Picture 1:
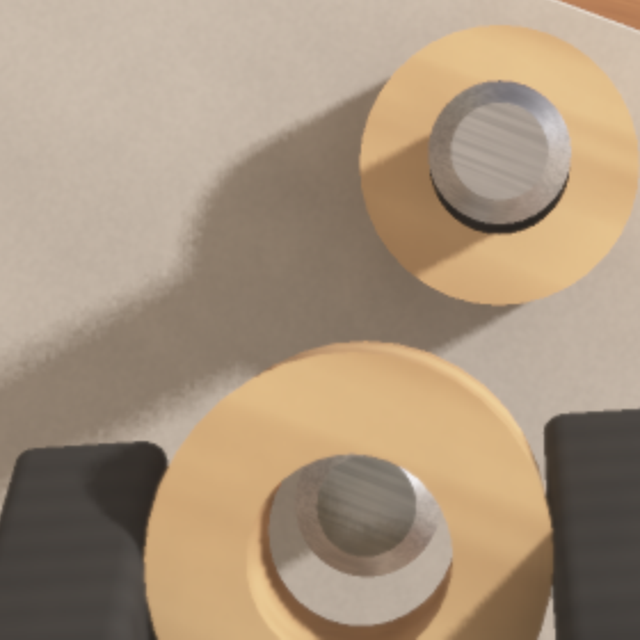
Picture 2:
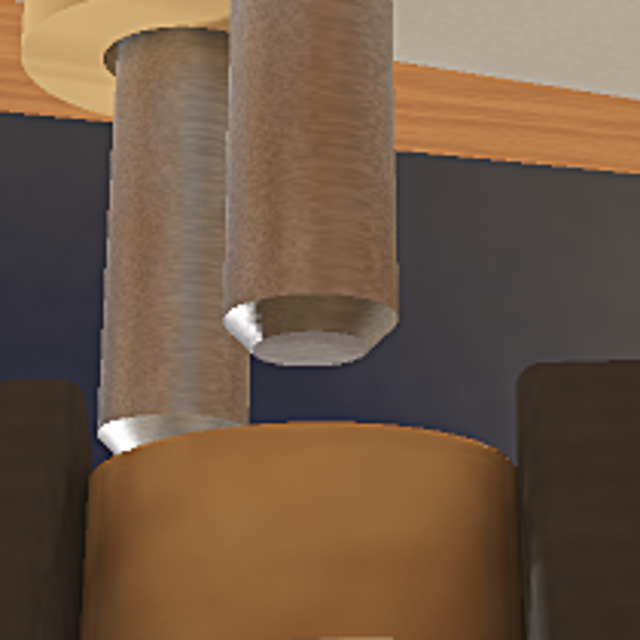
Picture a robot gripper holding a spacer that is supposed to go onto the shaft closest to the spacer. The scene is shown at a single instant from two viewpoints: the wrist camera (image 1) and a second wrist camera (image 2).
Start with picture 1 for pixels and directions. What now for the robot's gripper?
It's lined up and straight, so guide it straight on.
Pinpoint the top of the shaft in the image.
(366, 505)
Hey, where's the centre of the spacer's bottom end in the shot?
(362, 529)
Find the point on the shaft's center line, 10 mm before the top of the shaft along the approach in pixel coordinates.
(357, 526)
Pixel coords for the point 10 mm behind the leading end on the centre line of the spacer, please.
(352, 552)
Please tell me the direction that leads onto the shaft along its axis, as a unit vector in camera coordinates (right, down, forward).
[-0.03, 0.11, 0.99]
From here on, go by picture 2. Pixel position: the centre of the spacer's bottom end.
(305, 478)
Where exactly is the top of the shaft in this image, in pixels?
(310, 349)
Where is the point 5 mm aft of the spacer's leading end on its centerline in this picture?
(304, 556)
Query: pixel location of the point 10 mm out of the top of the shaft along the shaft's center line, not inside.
(310, 499)
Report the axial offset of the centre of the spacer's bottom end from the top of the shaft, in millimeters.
8.7
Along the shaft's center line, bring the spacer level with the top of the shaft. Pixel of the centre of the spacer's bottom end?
(305, 347)
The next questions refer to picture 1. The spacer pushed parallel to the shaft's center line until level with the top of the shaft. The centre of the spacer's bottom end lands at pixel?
(370, 510)
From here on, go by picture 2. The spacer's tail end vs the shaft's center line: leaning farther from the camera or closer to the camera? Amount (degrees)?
0°
